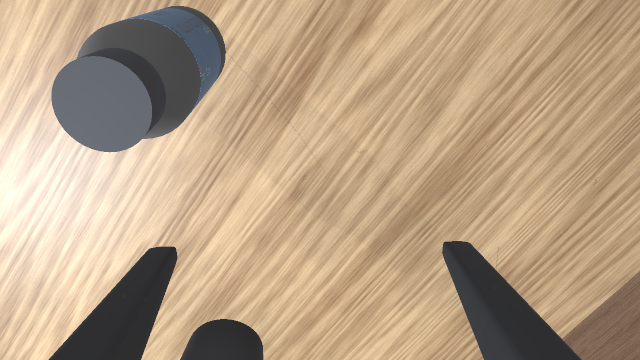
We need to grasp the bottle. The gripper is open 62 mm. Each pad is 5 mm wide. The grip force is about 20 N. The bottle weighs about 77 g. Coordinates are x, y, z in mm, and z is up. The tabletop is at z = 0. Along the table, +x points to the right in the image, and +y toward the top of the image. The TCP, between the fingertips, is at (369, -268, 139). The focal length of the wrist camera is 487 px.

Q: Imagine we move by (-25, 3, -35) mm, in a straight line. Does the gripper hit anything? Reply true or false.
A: false

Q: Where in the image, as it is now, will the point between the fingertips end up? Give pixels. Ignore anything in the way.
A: (225, 178)

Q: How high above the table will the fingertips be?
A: 104 mm

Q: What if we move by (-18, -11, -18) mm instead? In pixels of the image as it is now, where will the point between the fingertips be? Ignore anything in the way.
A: (246, 251)

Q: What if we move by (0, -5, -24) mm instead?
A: (310, 221)

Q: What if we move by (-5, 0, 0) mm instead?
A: (289, 250)

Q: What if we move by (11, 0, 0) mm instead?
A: (357, 250)
